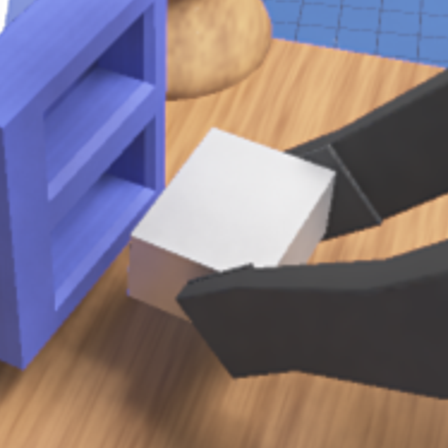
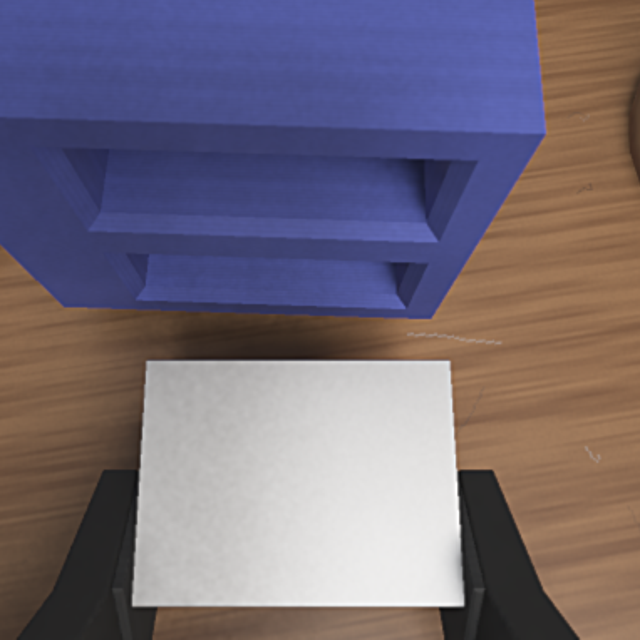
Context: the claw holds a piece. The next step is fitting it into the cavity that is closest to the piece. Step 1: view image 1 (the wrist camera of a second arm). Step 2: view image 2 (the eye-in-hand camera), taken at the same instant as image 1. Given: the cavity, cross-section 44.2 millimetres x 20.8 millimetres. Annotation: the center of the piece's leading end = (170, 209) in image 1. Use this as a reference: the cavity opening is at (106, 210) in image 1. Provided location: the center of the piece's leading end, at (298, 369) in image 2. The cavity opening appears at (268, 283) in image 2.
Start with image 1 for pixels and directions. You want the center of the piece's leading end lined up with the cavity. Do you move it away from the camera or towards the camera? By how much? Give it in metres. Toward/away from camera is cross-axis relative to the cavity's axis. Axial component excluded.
towards, 0.0021 m
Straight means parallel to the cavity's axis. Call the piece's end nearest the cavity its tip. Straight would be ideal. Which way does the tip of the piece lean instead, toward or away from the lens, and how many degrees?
Toward the lens, 3.8°
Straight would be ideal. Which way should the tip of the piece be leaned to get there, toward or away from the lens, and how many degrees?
Away from the lens, 3.8°
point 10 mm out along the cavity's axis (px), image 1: (143, 224)
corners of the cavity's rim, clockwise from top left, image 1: (151, 125), (151, 190), (59, 299), (55, 232)
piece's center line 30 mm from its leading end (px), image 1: (288, 255)
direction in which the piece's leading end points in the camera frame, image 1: [-0.86, -0.32, 0.39]
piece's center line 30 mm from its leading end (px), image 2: (298, 582)
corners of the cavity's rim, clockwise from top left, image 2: (118, 257), (413, 267), (396, 305), (144, 297)
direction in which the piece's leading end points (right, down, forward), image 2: [0.00, -0.95, 0.30]
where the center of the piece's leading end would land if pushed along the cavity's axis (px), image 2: (301, 279)
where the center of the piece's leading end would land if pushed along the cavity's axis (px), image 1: (117, 189)
